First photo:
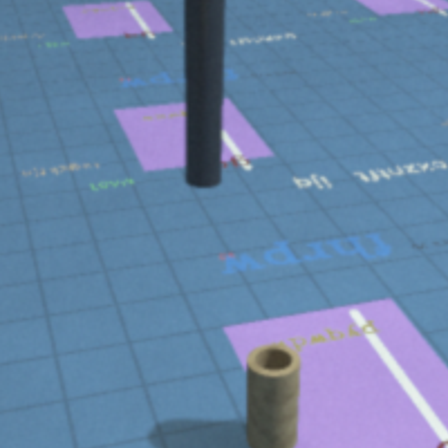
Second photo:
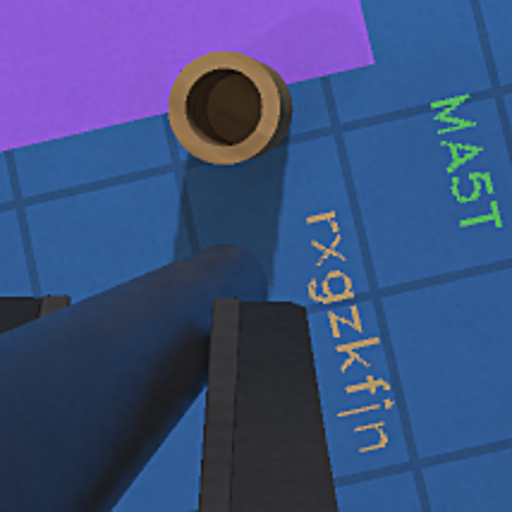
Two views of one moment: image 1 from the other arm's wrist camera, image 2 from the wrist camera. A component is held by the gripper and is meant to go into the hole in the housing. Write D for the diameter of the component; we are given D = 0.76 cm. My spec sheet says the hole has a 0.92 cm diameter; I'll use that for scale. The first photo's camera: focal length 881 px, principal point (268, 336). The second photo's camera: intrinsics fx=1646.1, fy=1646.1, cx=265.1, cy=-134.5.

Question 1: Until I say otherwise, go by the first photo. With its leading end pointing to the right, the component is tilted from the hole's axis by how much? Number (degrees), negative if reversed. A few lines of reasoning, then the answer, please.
Leading end at (203, 180)
30 mm back along its center line: (204, 31)
If it were straight, that would be at (198, 30)
The difference has a component of 6.3 px to the right
At about 5.42 px/mm, that's 6.3 / 5.42 = 1.2 mm
Its rear end leans asin(1.2 / 30) = 2° that way, so its leading end points to the left
Answer: -2

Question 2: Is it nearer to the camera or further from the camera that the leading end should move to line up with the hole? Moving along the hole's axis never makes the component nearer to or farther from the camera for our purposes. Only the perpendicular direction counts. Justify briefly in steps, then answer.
Leading end at (203, 180), hole at (273, 359)
Gap along the axis ≈ 50.2 mm
Pushed straight in, it lands at (209, 374)
Its miss has a component of 15.2 px nearer to the camera
Scale that way ≈ 2.51 px/mm
Offset = 15.2 / 2.51 = 6.1 mm
Answer: Further

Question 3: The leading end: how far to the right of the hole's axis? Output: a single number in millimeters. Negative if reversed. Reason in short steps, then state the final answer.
Leading end at (203, 180), hole at (273, 359)
Gap along the axis ≈ 50.2 mm
Pushed straight in, it lands at (209, 374)
Its miss has a component of 64.6 px to the left
Scale that way ≈ 4.16 px/mm
Offset = 64.6 / 4.16 = 15.5 mm
Answer: -15.5
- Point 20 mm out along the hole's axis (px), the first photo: (275, 289)
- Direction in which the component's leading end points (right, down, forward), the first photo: [-0.05, 0.81, 0.59]
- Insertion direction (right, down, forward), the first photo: [-0.01, 0.82, 0.57]
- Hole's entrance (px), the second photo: (223, 107)
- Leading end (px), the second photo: (224, 289)
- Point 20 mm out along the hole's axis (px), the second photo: (205, 105)
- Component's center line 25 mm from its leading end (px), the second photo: (195, 311)
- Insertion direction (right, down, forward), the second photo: [0.07, 0.15, 0.99]
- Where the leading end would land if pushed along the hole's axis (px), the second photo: (267, 245)

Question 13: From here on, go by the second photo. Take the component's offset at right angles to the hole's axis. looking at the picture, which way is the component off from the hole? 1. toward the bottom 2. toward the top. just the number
1

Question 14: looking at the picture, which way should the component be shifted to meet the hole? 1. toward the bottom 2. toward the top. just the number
2
